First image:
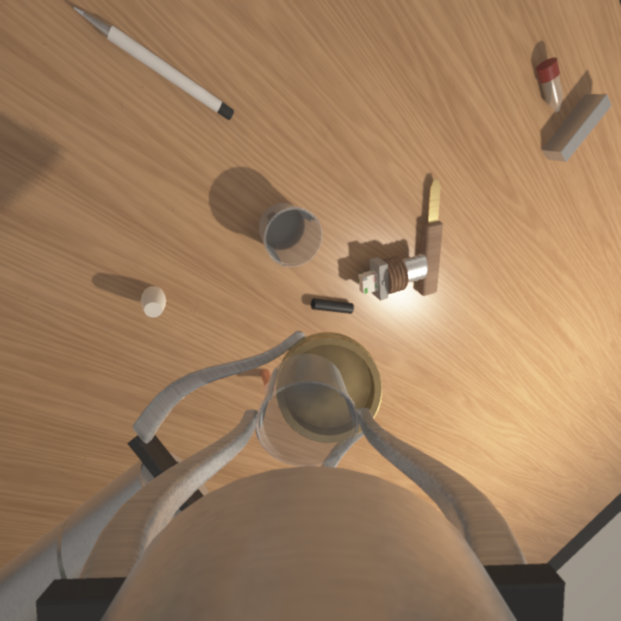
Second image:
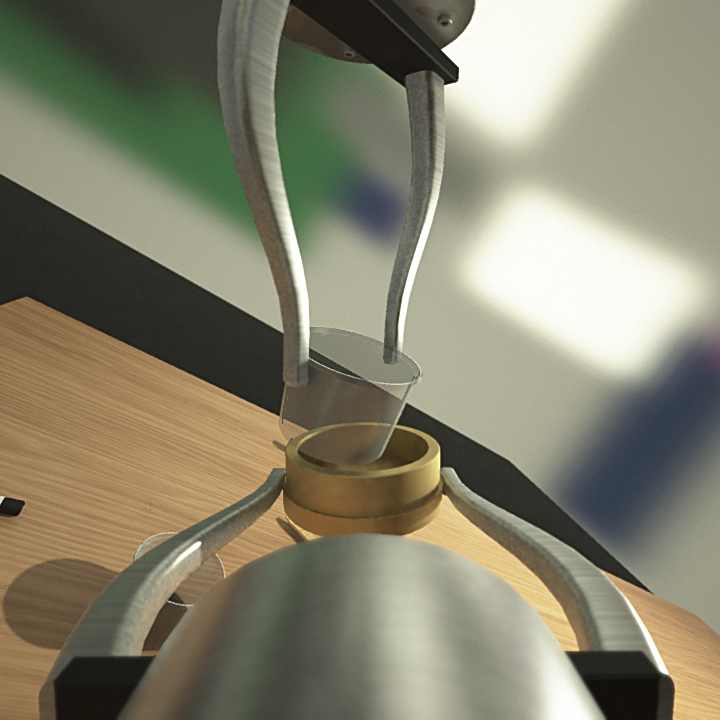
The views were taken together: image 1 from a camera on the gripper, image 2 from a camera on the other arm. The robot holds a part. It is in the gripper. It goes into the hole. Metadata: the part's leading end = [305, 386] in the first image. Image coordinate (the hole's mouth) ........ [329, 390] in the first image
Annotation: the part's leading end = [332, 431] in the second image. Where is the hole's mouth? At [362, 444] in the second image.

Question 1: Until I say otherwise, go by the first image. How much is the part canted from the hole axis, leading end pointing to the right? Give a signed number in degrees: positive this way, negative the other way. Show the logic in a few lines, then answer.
Leading end at [305, 386]
30 mm back along its center line: [307, 418]
If it were straight, that would be at [305, 399]
The difference has a component of 1.5 px to the right
At about 1.94 px/mm, that's 1.5 / 1.94 = 0.8 mm
Its back end leans asin(0.8 / 30) = 2° that way, so its leading end points to the left
Answer: -2
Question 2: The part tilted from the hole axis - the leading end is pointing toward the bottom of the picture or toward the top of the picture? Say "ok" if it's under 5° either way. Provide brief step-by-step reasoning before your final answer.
Leading end at [305, 386]
30 mm back along its center line: [307, 418]
If it were straight, that would be at [305, 399]
The difference has a component of 20.0 px toward the bottom of the picture
At about 1.93 px/mm, that's 20.0 / 1.93 = 10.4 mm
Its back end leans asin(10.4 / 30) = 20° that way, so its leading end points toward the top of the picture
Answer: Up
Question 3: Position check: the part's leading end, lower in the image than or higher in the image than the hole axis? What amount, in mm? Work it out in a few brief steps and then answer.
Leading end at [305, 386], hole at [329, 390]
Gap along the axis ≈ 8.9 mm
Pushed straight in, it lands at [305, 383]
Its miss has a component of 6.8 px toward the top of the picture
Scale that way ≈ 1.61 px/mm
Offset = 6.8 / 1.61 = 4.2 mm
Answer: Higher, 4.2 mm
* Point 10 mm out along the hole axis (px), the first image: [330, 394]
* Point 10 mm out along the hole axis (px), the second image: [362, 422]
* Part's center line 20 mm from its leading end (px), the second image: [346, 388]
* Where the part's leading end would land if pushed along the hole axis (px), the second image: [333, 452]
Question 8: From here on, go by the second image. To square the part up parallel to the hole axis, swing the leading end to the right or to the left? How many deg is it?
Right, 16°
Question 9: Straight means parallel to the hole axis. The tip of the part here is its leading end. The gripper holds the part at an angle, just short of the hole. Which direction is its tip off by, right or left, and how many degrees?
Left, 16 degrees
